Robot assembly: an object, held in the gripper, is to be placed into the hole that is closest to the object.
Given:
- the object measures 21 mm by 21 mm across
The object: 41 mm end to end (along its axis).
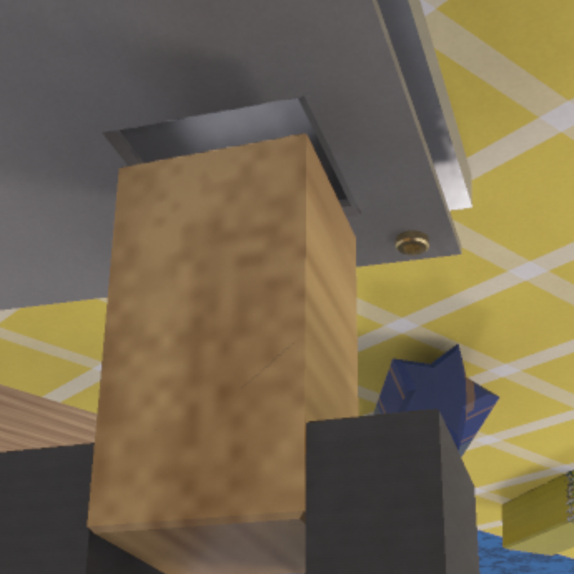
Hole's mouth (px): [238, 175]
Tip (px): [243, 200]
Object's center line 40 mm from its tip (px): [231, 545]
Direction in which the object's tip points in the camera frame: [0.02, -0.92, 0.38]
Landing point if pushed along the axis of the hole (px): [247, 149]
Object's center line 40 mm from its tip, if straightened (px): [218, 546]

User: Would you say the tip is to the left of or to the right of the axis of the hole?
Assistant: Right

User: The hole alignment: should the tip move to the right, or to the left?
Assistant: Left

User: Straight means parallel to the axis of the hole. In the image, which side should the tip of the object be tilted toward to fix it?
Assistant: Right

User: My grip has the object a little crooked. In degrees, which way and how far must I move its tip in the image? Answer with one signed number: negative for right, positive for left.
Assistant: -2°

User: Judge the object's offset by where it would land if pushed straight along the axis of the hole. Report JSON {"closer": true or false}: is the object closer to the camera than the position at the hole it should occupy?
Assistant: {"closer": true}

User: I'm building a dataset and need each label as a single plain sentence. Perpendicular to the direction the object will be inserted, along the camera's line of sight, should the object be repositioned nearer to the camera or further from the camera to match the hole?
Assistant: It should be repositioned further from the camera.

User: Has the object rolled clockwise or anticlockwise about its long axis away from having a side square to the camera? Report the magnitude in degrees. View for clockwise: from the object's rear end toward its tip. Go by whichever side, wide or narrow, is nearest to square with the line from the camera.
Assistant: Anticlockwise, 20°
